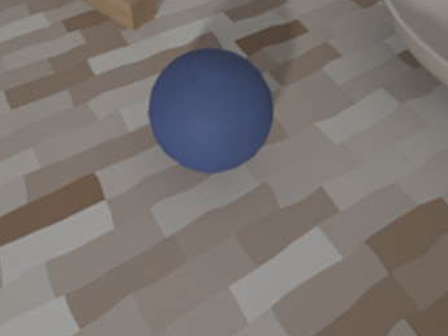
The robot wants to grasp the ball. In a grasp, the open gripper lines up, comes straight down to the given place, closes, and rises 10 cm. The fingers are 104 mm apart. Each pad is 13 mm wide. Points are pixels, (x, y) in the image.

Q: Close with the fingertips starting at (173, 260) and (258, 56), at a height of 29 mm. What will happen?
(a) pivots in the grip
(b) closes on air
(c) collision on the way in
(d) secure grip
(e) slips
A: d
